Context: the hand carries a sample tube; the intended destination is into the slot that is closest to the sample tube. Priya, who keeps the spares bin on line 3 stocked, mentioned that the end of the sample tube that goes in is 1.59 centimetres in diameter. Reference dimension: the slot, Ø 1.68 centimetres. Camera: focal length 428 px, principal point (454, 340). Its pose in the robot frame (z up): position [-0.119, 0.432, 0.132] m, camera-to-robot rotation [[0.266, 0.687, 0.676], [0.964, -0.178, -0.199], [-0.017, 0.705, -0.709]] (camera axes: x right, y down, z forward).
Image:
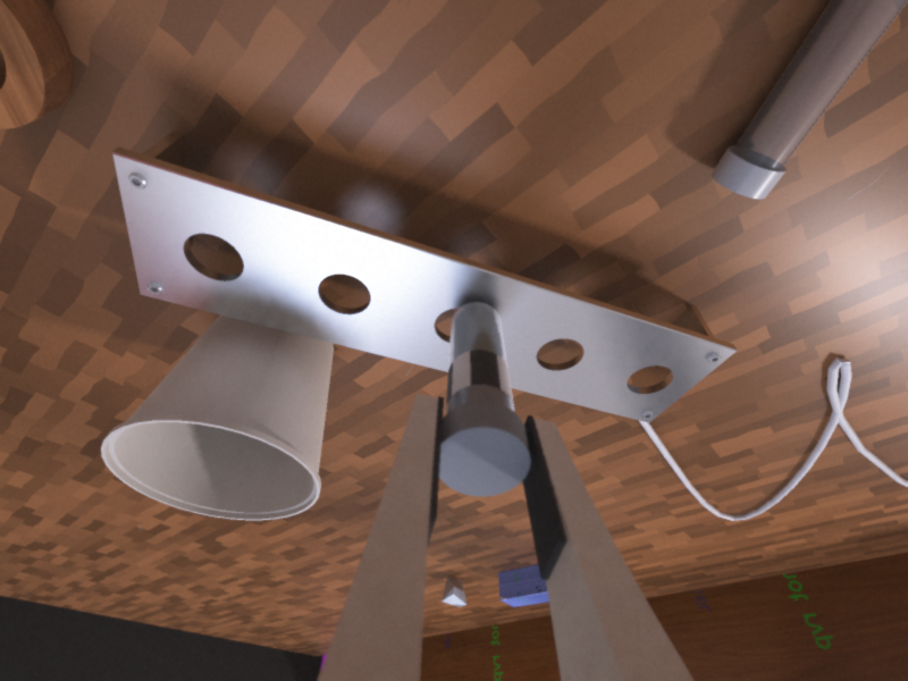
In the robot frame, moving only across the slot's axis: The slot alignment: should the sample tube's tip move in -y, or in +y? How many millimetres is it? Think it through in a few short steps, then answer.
Move right ≈ -5.6 mm, along [0.24, 0.97, 0.00]
Move away from the camera ≈ 4.9 mm, along [0.97, -0.24, 0.00]
y: -5.6 × 0.97 + 4.9 × -0.24 = -6.6 mm
Answer: -y, 6.6 mm
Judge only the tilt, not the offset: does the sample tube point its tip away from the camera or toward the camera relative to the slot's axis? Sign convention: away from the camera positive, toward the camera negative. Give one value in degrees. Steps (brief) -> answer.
Tip at (475, 323)
50 mm back along its center line: (480, 427)
If it were straight, that would be at (480, 464)
The difference has a component of 29.9 px toward the camera
At about 2.32 px/mm, that's 29.9 / 2.32 = 12.9 mm
Its rear end leans asin(12.9 / 50) = 15° that way, so its tip points away from the camera
Answer: 15
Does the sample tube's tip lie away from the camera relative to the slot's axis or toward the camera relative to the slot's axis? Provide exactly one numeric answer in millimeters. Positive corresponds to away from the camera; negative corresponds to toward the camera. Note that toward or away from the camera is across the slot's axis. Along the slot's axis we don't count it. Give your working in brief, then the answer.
Tip at (475, 323), slot at (459, 326)
Gap along the axis ≈ 3.5 mm
Pushed straight in, it lands at (475, 315)
Its miss has a component of 10.8 px toward the camera
Scale that way ≈ 2.22 px/mm
Offset = 10.8 / 2.22 = 4.9 mm
Answer: -4.9
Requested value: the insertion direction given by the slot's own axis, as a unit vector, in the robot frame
[0.00, 0.00, -1.00]
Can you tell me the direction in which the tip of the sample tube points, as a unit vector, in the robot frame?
[0.25, -0.06, -0.97]
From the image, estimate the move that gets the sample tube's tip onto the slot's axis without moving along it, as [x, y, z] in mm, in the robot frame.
[3.4, -6.6, 0.0]
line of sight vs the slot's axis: 43°
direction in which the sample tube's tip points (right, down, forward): [0.02, -0.50, 0.87]
